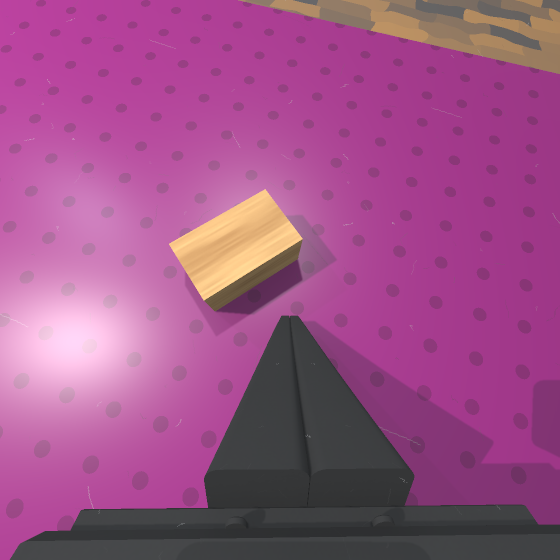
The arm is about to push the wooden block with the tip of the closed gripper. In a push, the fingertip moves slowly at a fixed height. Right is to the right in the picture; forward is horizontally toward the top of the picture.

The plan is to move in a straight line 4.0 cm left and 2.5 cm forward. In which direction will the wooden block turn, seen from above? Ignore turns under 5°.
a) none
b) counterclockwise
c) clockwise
c
